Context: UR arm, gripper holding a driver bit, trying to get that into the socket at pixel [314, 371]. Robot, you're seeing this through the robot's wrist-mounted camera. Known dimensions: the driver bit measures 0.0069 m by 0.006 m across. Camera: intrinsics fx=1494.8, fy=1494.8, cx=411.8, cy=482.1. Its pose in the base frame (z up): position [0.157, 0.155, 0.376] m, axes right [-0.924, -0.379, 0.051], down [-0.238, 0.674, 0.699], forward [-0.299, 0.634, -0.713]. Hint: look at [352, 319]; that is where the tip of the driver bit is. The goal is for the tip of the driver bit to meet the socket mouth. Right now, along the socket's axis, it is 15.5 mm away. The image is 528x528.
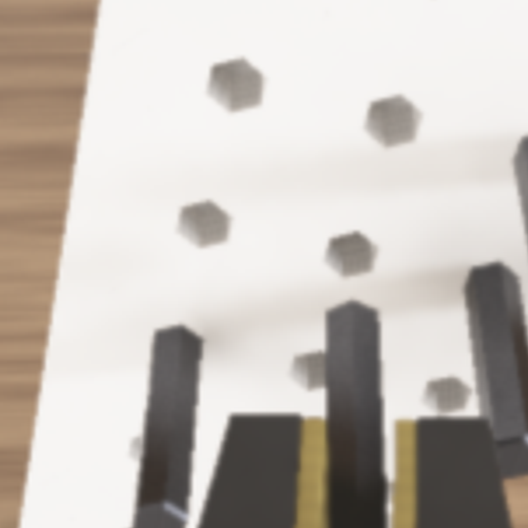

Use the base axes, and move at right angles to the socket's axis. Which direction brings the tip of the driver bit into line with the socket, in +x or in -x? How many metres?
0.003 m -x
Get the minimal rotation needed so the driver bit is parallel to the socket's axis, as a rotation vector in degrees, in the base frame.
[4, 1, 0]
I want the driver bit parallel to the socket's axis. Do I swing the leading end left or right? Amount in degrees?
0 deg
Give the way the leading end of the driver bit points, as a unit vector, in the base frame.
[0.02, -0.06, -1.00]
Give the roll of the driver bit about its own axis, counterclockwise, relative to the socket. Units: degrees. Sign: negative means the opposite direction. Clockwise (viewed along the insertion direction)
+15
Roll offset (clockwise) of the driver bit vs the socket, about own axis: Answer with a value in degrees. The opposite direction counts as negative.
-15
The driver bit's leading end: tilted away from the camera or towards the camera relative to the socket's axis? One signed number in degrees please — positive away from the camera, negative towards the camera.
-4
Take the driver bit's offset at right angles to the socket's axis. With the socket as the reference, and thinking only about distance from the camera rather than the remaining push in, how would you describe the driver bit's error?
Closer to the camera than the target
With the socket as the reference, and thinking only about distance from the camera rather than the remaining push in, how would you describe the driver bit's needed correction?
Further from the camera
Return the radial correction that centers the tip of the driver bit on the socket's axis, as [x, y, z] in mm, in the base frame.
[-3.1, 20.6, 0.0]
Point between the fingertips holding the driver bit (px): [360, 458]
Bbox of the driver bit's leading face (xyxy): [328, 300, 375, 338]
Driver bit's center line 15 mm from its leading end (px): [355, 417]
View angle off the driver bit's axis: 42 deg
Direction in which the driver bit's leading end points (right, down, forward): [-0.05, -0.74, 0.67]
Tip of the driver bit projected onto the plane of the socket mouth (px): [349, 237]
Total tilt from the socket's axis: 4 deg
